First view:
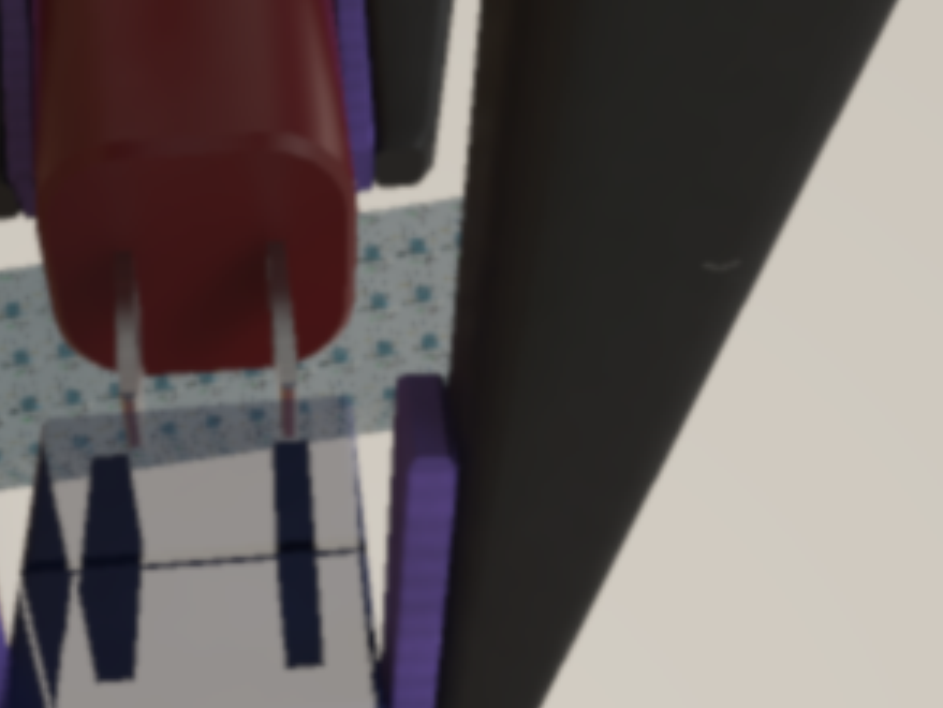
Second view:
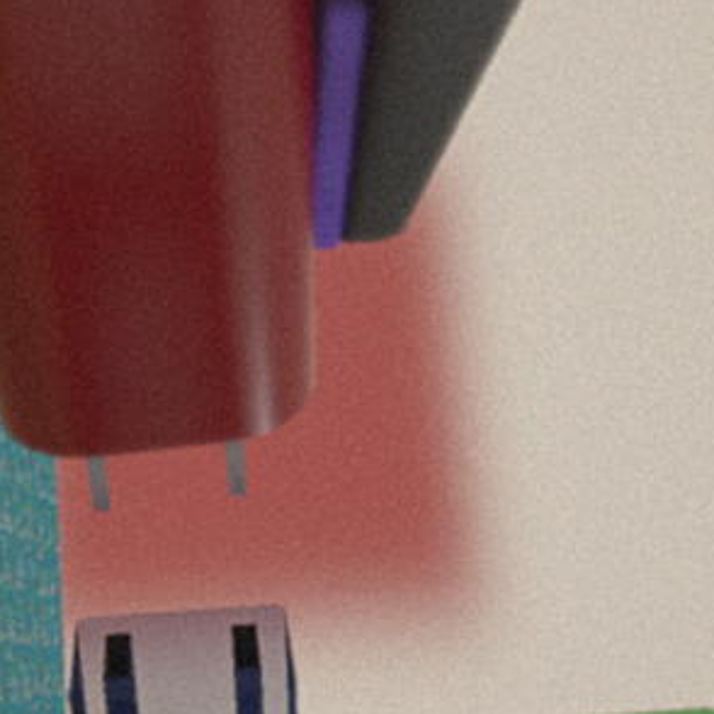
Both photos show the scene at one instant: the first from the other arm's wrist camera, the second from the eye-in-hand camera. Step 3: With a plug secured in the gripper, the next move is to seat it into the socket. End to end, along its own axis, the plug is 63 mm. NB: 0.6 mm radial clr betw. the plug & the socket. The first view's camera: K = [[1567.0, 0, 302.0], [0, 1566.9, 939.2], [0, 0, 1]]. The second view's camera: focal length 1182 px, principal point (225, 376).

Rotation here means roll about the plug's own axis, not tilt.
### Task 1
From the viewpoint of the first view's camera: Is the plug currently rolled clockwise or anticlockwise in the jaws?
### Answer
Clockwise
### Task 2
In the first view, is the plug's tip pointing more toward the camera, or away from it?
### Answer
Toward
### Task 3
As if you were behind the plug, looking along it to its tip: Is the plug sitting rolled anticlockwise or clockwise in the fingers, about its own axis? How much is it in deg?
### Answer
Anticlockwise, 3°
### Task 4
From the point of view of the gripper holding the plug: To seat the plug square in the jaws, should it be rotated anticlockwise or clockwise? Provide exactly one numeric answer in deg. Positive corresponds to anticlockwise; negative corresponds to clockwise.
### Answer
-3
